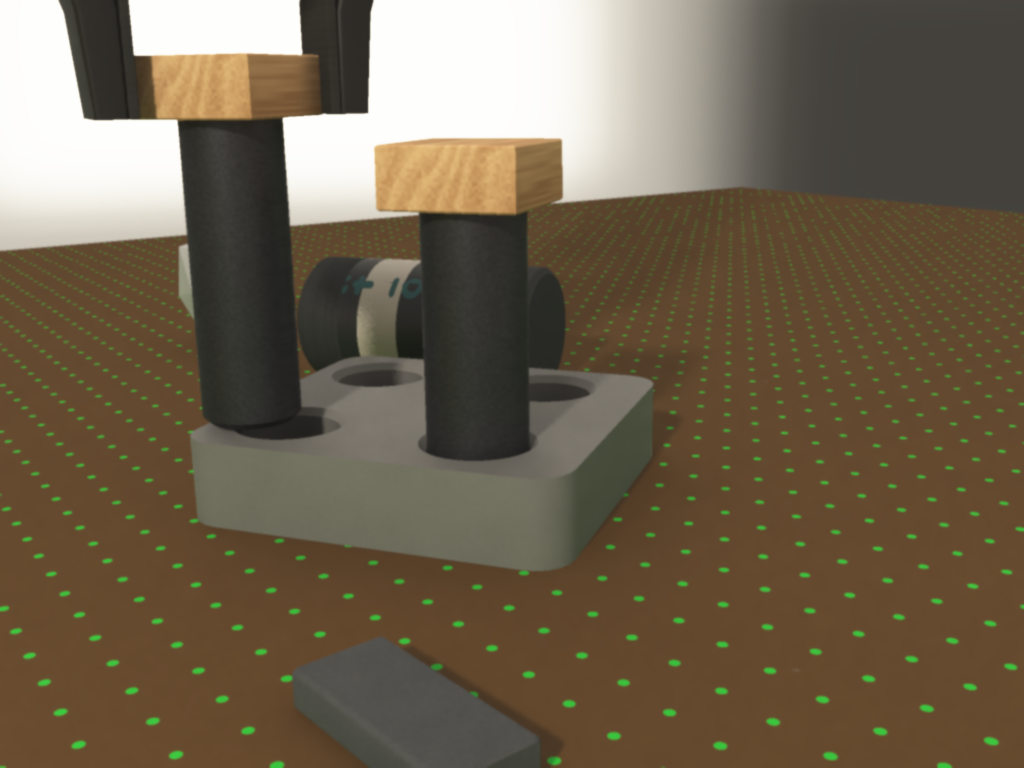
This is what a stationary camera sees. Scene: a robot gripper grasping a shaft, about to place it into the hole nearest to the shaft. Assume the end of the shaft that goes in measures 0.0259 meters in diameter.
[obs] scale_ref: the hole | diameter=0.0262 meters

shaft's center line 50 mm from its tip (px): (238, 230)

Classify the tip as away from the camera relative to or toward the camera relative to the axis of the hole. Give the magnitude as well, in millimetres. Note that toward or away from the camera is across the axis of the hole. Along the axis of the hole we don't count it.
away, 2.8 mm

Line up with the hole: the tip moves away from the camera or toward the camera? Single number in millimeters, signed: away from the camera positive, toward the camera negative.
-2.8
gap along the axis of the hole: 1.3 mm
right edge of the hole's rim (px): (340, 418)
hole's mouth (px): (290, 422)
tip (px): (253, 417)
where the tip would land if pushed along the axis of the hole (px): (253, 422)
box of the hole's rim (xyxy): [240, 408, 340, 437]
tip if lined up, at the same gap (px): (290, 417)
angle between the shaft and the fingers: 0°
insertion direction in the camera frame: [0.01, 0.97, 0.26]
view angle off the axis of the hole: 74°
